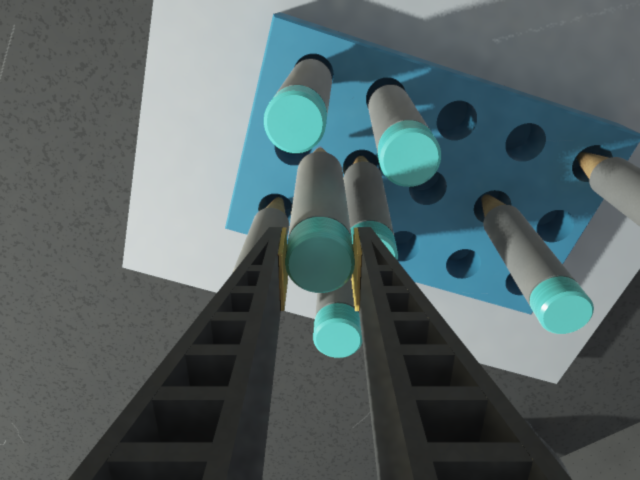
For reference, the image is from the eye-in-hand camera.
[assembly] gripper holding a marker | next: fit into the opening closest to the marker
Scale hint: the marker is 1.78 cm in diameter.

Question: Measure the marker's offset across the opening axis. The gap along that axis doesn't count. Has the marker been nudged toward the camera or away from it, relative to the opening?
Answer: Toward it

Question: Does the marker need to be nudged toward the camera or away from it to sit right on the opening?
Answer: Away from it

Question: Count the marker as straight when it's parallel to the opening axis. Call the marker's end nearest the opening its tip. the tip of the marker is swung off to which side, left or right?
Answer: left

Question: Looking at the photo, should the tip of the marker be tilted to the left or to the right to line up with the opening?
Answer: To the right.

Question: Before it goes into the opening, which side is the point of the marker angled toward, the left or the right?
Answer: It's angled toward the left.

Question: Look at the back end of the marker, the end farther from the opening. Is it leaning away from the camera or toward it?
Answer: Toward it

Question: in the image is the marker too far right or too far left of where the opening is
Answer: too far right
